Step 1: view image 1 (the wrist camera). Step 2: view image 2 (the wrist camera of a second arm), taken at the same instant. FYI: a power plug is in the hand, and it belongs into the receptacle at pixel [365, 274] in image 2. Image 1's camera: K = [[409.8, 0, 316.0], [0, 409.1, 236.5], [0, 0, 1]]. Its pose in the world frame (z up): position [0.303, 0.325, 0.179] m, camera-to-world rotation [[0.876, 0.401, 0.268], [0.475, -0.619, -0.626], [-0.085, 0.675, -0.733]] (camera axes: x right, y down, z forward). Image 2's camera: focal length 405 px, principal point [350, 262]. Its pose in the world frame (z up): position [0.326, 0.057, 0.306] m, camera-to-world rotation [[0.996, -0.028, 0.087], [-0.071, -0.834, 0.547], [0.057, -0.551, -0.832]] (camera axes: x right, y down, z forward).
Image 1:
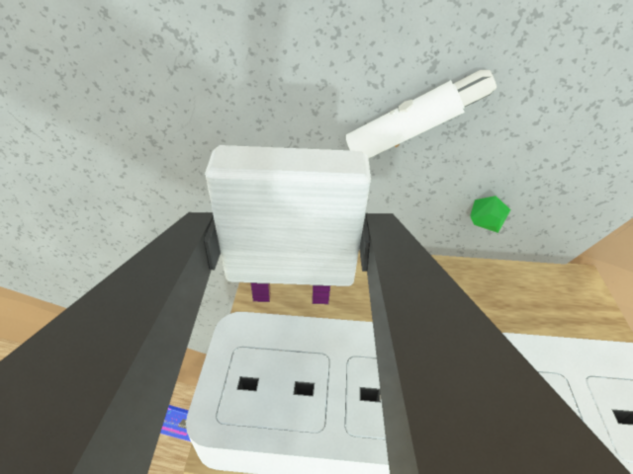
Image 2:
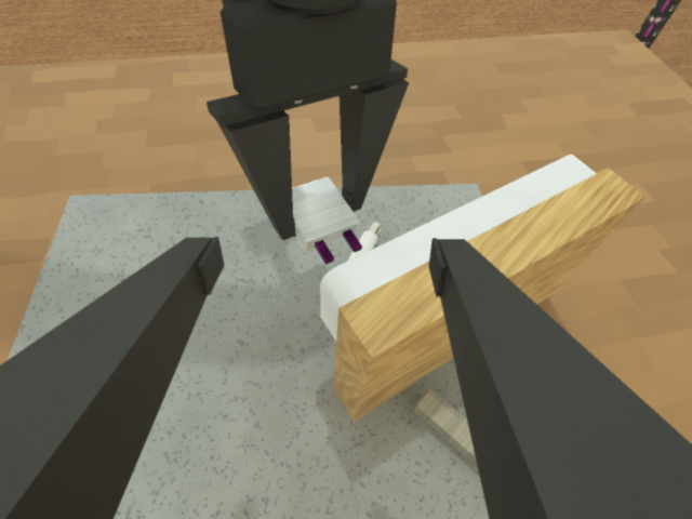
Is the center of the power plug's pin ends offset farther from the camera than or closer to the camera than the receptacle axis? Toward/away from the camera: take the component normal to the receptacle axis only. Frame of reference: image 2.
Farther
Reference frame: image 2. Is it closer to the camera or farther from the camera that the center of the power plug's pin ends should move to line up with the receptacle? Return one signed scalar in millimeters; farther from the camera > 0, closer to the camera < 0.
-20.2
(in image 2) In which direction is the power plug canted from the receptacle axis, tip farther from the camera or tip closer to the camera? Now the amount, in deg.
Farther, 2 deg
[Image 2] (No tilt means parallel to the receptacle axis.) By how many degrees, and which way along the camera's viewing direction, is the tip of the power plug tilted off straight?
2° away from the camera
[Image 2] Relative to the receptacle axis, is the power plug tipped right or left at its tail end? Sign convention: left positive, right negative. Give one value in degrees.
-3
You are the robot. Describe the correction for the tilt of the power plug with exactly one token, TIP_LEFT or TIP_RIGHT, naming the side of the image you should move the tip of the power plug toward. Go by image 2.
TIP_RIGHT
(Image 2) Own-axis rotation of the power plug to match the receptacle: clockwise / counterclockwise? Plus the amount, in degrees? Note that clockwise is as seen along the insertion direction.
Clockwise, 4 deg
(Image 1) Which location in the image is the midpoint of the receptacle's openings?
[276, 386]
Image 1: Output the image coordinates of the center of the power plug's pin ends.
[291, 299]
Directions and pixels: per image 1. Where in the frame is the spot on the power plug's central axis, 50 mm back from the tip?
[289, 198]
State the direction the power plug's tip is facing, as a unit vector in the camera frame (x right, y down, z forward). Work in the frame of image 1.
[-0.04, 0.69, 0.72]
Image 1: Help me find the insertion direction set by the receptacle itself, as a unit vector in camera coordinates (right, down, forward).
[-0.02, 0.73, 0.68]
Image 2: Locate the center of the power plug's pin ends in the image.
[344, 255]
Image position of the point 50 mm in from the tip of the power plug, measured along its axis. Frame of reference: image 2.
[310, 203]
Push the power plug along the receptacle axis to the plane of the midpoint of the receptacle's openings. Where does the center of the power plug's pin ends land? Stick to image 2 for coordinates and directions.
[368, 288]
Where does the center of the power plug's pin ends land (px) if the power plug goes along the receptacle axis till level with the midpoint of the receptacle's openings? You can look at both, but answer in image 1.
[293, 342]
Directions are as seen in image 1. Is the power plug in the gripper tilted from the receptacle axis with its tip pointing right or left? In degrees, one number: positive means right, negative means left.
-1
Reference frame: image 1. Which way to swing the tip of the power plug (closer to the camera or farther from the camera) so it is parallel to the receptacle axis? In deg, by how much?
Closer, 3 deg
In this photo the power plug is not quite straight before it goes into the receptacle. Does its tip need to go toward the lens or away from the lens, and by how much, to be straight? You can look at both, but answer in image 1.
Toward the lens, 3°
